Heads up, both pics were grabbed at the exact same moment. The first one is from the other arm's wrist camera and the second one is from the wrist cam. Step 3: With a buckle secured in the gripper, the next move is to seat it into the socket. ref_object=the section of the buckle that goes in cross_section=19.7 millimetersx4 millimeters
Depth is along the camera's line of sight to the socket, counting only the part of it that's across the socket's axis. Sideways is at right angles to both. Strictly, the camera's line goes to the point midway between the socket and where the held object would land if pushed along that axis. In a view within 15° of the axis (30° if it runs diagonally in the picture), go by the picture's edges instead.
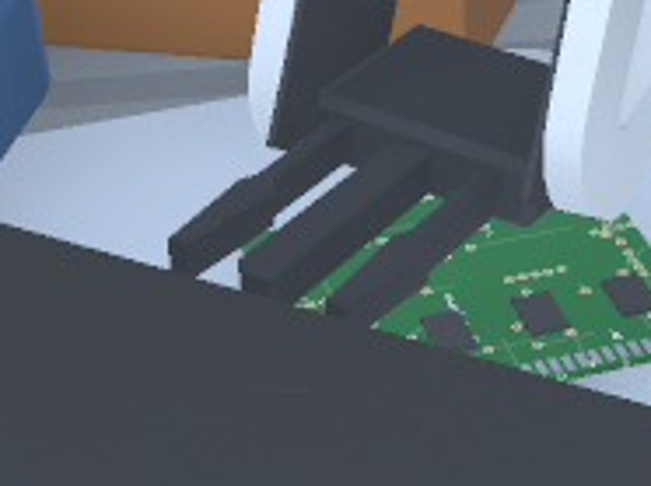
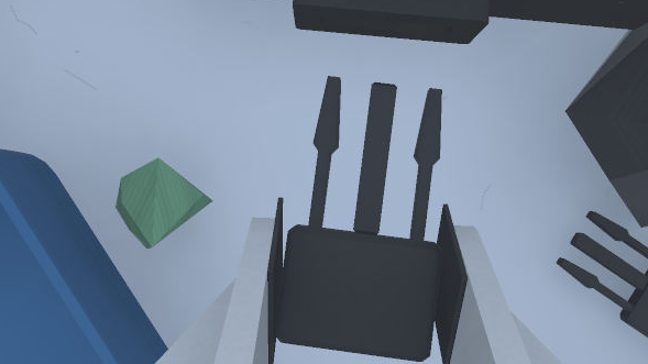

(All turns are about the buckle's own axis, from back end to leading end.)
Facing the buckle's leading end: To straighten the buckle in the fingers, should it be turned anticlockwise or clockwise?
anticlockwise
